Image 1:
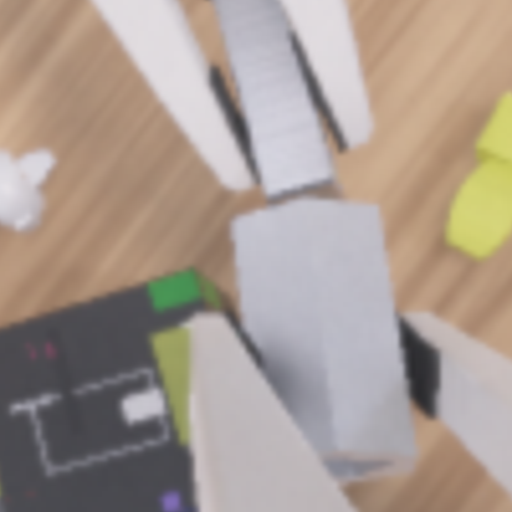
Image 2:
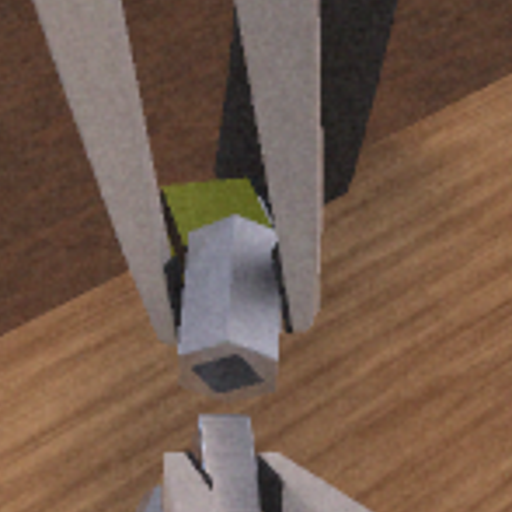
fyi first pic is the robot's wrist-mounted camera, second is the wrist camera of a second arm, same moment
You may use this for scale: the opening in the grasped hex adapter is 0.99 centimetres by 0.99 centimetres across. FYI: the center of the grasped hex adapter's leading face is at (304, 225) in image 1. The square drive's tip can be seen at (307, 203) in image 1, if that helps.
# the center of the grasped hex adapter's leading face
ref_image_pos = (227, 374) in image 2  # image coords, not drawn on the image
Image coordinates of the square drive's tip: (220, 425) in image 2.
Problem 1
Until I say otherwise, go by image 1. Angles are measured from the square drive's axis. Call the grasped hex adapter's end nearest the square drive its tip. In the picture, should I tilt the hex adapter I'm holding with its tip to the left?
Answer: Yes
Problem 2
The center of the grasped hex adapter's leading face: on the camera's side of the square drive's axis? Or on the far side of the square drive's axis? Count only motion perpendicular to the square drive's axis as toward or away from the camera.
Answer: Camera's side
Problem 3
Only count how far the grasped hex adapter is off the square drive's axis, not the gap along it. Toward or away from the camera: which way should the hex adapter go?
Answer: Away from the camera
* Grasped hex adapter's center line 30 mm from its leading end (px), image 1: (336, 467)
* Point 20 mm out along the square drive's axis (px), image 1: (348, 346)
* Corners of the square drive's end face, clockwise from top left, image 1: (271, 200), (333, 183), (342, 205), (282, 221)
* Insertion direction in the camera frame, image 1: [-0.13, -0.87, 0.48]
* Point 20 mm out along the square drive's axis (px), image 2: (212, 337)
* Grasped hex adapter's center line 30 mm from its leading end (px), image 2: (234, 250)
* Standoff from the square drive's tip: 6.0 mm
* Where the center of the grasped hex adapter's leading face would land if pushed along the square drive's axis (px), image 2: (230, 402)
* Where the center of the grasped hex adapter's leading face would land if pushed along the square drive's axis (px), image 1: (292, 182)
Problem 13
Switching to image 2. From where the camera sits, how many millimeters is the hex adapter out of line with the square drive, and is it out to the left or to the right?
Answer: 2.1 mm, to the right
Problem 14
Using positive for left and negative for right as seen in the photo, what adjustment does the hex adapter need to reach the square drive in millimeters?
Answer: +2.1 mm
